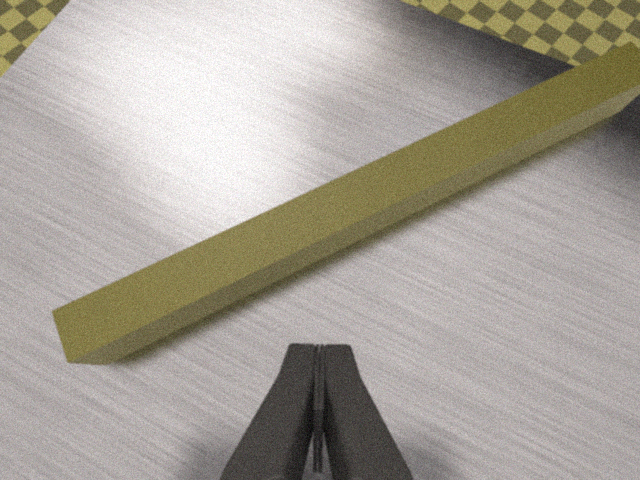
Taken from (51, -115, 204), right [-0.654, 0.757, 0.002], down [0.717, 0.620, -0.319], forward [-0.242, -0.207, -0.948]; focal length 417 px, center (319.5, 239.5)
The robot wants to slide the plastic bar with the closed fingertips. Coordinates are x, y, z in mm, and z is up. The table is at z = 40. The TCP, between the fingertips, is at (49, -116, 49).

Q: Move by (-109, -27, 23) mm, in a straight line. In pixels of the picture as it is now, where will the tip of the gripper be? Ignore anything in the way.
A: (452, 94)

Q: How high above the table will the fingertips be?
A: 32 mm

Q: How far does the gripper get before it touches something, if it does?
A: About 46 mm

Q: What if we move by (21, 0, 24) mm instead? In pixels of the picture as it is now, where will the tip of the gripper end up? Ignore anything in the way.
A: (272, 427)

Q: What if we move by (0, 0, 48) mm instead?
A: (319, 368)
